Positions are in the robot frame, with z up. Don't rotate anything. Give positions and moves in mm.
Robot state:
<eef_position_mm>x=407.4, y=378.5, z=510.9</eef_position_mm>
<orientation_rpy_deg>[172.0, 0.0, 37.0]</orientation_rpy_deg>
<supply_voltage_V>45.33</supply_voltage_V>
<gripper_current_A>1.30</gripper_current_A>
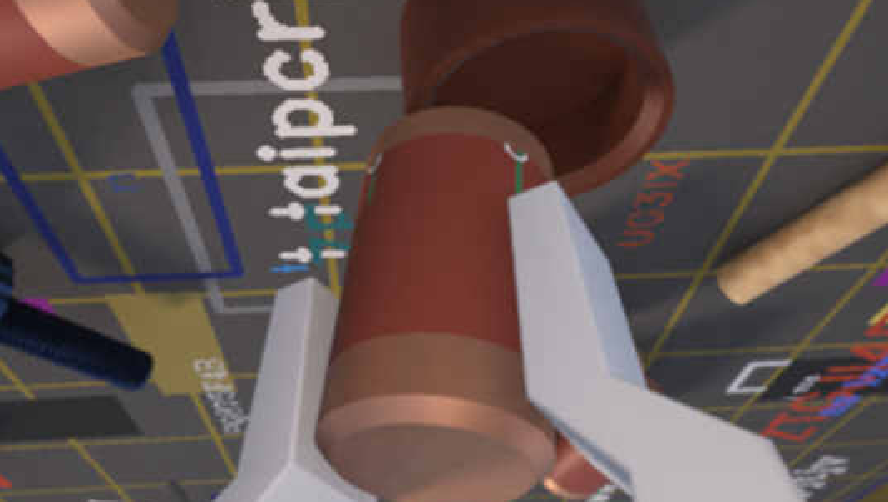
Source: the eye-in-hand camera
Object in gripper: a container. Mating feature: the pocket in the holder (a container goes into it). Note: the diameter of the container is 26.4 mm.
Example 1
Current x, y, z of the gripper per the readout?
x=407.4, y=378.5, z=510.9
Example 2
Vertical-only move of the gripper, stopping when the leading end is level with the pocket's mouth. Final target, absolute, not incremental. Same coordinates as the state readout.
x=407.4, y=378.5, z=507.0
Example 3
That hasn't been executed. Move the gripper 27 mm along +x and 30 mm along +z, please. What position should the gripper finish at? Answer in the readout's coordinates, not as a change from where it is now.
x=434.4, y=378.5, z=540.9
